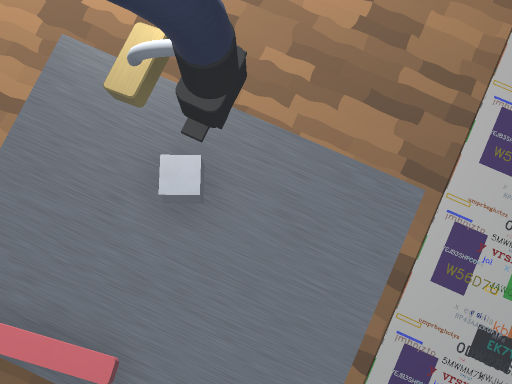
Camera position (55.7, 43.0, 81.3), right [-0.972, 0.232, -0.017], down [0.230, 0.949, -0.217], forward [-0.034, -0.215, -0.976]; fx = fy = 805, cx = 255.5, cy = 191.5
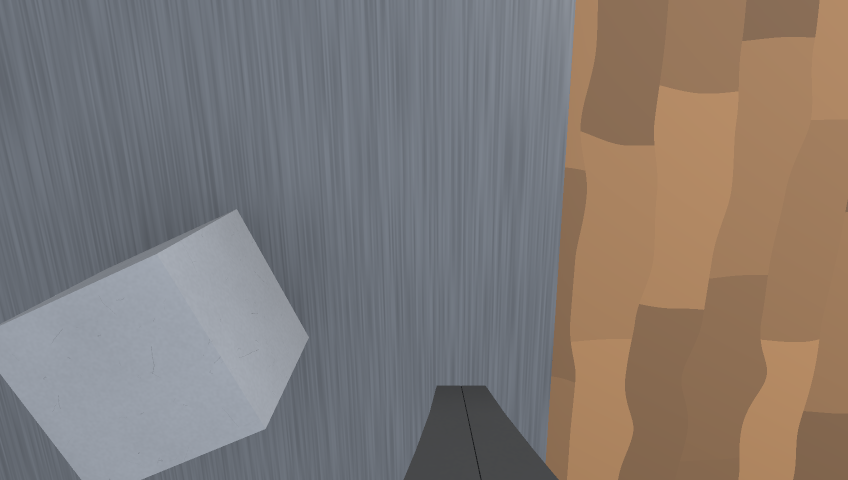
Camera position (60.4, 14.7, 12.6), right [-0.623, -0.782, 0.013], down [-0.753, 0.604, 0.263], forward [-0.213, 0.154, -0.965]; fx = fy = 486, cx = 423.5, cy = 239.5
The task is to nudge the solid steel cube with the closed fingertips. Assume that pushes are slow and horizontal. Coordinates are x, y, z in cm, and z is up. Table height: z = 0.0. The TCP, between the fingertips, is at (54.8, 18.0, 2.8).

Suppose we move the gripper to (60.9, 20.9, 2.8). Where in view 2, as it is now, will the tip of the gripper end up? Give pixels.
(176, 276)

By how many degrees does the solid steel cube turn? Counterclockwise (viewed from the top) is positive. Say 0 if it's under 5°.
28

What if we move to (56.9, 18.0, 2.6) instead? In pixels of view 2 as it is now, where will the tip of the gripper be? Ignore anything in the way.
(402, 327)

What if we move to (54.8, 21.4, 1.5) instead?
(353, 440)
